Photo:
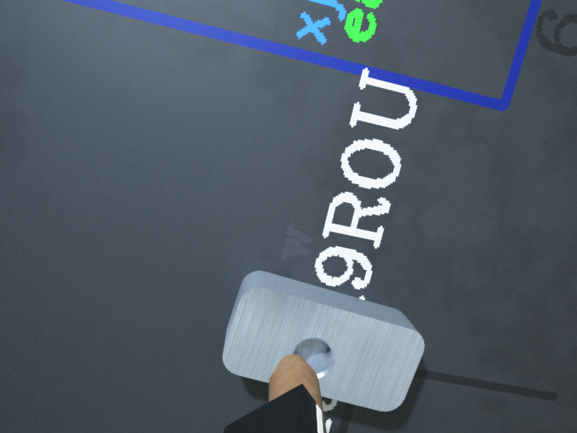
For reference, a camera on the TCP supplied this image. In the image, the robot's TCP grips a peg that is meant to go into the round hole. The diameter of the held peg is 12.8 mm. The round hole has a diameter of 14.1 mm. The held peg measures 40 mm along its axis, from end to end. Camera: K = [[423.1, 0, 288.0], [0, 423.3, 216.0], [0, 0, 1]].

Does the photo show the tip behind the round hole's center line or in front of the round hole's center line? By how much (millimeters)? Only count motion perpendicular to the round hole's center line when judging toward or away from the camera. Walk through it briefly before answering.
Tip at (292, 366), round hole at (313, 358)
Gap along the axis ≈ 32.1 mm
Pushed straight in, it lands at (285, 316)
Its miss has a component of 46.7 px toward the viewer
Scale that way ≈ 2.63 px/mm
Offset = 46.7 / 2.63 = 17.8 mm
=> 17.8 mm in front
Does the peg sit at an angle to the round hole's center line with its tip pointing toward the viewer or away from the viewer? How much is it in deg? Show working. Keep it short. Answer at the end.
If it were straight, the peg would be seen about 31° from end-on
It's seen about 34° from end-on
Its rear end leans 34 - 31 = 3° away from the viewer, so its tip points toward the viewer
=> 3 deg toward
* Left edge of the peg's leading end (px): (279, 368)
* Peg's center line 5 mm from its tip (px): (293, 377)
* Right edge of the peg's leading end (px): (306, 363)
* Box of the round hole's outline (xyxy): [293, 340, 332, 376]
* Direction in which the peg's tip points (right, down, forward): [-0.03, -0.24, 0.97]
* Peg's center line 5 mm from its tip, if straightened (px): (294, 376)
